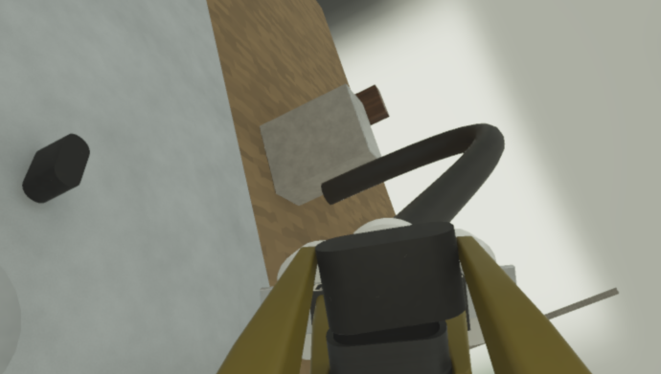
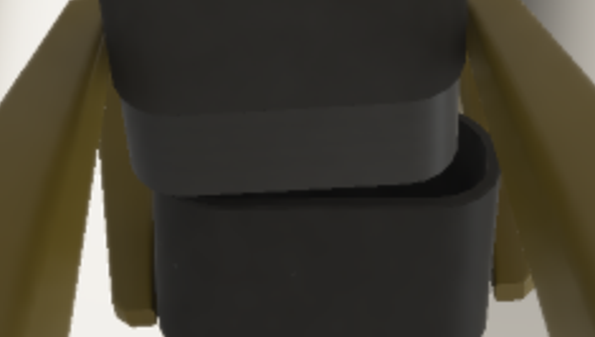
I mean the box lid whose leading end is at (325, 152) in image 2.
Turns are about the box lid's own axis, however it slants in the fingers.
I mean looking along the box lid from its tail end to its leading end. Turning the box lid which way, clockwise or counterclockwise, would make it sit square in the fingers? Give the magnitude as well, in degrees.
0°

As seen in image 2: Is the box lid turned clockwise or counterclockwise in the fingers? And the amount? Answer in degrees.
0°

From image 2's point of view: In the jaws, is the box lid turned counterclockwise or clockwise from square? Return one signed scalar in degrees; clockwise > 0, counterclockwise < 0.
0
